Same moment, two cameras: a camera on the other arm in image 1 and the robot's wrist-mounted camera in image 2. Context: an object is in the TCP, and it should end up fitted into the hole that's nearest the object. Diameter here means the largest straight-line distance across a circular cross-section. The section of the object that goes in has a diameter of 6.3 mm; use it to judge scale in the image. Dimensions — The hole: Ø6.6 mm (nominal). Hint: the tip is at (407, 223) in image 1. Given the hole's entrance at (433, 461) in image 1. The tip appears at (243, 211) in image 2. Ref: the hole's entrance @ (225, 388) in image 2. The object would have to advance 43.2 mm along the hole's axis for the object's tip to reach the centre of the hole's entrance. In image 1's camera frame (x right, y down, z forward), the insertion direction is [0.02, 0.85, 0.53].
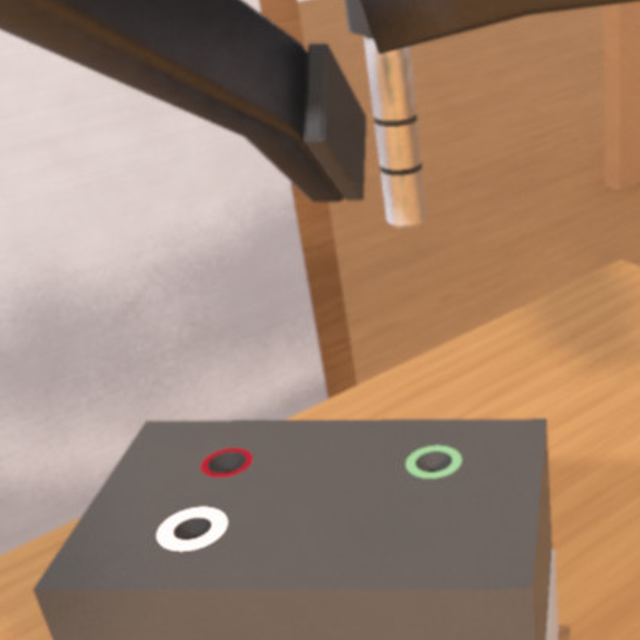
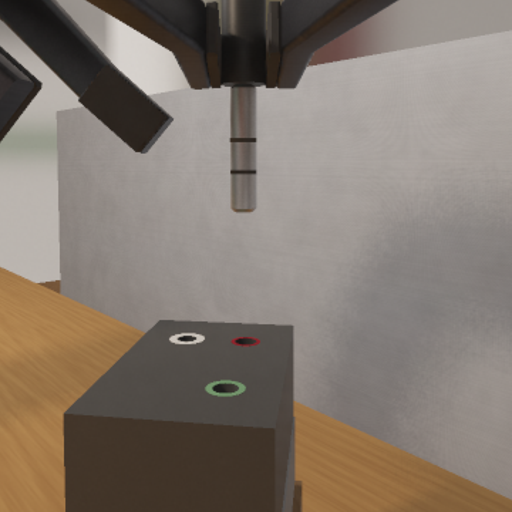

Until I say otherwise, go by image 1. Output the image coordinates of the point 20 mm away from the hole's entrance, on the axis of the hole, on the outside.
(422, 364)
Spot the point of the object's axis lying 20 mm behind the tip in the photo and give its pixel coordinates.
(393, 97)
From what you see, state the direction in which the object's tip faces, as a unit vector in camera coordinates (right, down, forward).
[0.02, 0.85, 0.53]
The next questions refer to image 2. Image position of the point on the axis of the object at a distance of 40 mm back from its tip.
(243, 41)
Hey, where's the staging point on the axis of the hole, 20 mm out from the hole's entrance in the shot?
(225, 307)
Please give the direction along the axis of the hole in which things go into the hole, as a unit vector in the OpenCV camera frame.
[0.00, 1.00, 0.07]
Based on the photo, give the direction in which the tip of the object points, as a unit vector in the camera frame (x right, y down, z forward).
[0.00, 1.00, 0.07]
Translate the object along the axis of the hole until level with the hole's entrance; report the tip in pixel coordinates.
(243, 388)
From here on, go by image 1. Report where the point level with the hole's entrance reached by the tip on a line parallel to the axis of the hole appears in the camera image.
(433, 447)
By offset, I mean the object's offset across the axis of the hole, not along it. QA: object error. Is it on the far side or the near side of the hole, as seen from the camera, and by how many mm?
Far side, 4 mm
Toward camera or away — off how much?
4 mm away from the camera.
